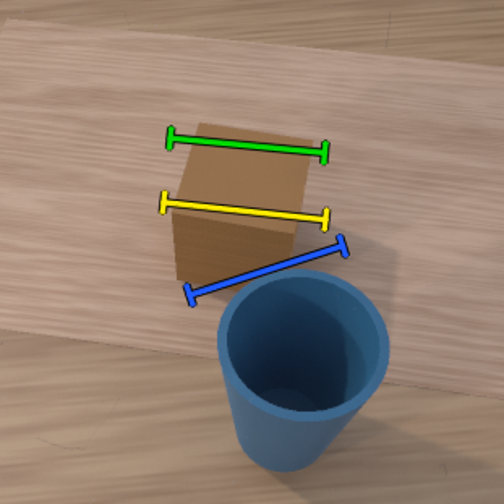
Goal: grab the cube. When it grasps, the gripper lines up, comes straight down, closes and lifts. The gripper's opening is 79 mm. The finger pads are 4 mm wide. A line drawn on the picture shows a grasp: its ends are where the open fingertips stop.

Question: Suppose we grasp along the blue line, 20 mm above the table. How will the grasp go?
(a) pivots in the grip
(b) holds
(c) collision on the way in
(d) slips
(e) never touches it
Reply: d
